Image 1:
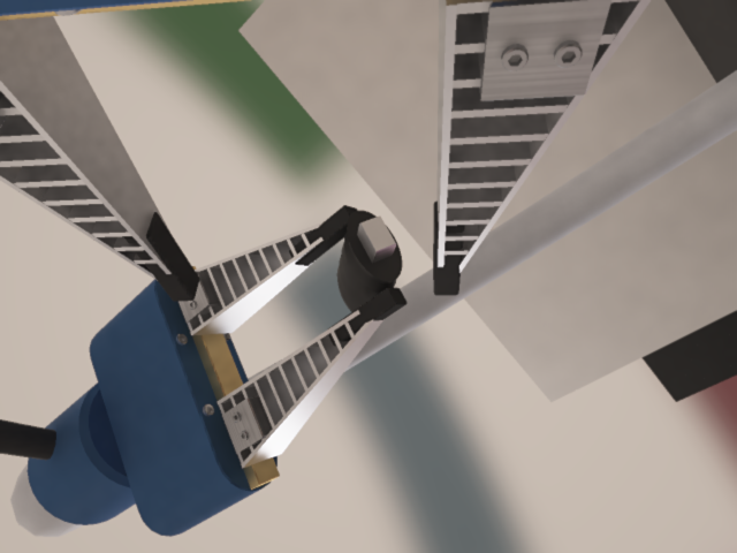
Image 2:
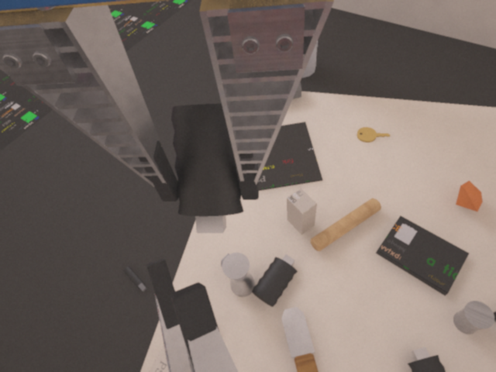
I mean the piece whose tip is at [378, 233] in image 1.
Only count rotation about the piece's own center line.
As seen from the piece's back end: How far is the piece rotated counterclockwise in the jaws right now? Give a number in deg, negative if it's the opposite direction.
-0.6

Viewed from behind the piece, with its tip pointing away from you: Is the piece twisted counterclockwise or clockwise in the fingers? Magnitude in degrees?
Clockwise, 0.6 degrees

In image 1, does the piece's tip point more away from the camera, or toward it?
Toward
